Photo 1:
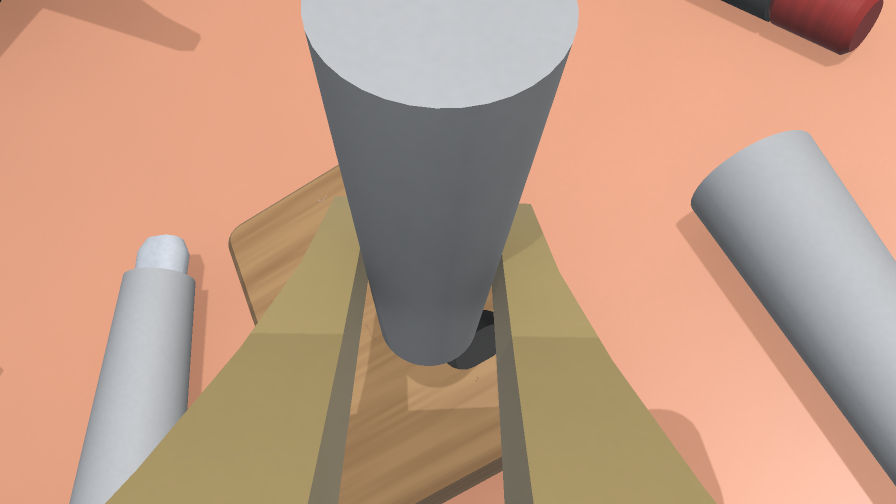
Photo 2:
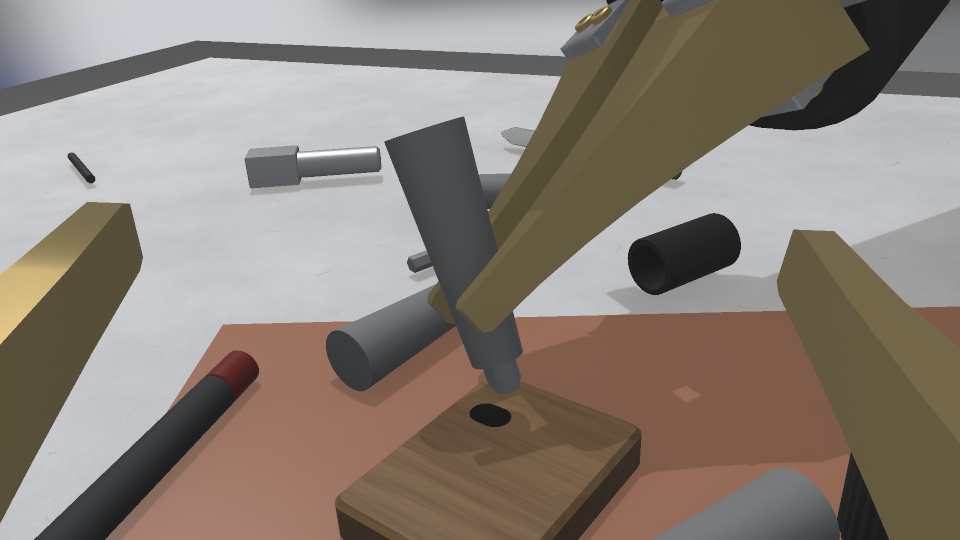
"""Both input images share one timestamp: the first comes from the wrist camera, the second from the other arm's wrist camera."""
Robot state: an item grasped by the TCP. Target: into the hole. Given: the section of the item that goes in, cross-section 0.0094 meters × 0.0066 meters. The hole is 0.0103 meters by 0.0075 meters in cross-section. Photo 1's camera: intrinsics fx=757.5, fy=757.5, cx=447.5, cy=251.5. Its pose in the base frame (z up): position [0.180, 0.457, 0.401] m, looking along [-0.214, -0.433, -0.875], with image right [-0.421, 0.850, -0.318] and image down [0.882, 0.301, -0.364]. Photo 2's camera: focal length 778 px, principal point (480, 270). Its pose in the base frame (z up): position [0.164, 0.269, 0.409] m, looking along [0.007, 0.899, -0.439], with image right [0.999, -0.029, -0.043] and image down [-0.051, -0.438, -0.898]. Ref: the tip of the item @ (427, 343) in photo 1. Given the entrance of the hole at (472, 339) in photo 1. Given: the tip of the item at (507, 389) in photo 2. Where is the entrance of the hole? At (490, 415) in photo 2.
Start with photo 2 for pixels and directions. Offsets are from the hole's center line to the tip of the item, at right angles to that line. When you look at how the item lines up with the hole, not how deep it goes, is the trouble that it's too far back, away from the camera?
No
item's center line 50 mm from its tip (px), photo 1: (436, 101)
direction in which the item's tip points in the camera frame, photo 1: [-0.04, 0.48, 0.88]
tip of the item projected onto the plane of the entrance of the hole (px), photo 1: (447, 358)

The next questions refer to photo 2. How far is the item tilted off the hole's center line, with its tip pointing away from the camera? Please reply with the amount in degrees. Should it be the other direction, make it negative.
-16

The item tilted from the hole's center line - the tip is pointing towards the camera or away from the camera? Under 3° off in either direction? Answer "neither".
towards
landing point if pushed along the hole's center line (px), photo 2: (508, 420)

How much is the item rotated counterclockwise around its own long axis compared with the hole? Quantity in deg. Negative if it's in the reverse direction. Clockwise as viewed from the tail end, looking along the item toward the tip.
-26

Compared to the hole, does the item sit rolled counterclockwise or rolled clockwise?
clockwise
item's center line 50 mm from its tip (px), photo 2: (438, 174)

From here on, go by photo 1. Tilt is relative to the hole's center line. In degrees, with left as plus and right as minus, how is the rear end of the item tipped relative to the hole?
-21°

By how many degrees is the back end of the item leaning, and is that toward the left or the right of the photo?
21°, toward the right.
